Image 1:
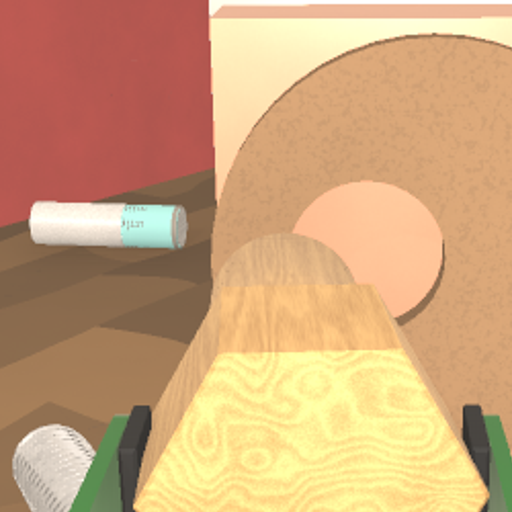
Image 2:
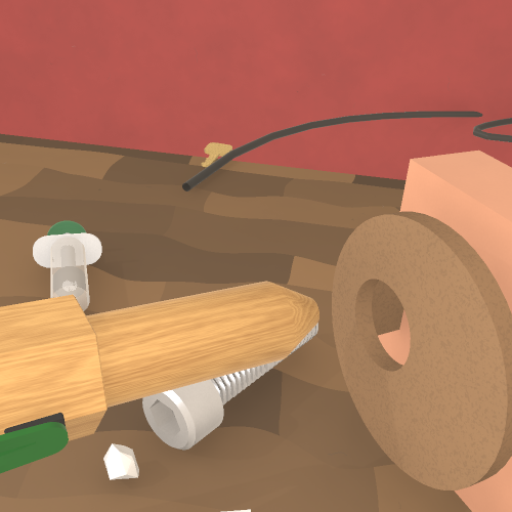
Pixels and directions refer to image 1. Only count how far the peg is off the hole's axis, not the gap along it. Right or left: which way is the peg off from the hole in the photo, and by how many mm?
Left, 18 mm
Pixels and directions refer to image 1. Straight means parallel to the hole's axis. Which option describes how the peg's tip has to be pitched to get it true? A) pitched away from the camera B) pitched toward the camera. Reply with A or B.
B
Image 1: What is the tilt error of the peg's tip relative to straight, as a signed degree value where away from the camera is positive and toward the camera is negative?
+4°
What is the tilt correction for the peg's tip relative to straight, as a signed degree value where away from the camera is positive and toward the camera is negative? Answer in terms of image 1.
-4°
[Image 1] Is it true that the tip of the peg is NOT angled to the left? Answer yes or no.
no
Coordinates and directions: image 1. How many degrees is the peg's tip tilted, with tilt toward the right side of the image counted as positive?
-4°
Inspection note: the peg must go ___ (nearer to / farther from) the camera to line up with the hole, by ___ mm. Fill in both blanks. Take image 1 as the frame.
Nearer to, 2 mm
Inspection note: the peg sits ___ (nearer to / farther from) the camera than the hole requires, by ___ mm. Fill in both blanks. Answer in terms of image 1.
Farther from, 2 mm
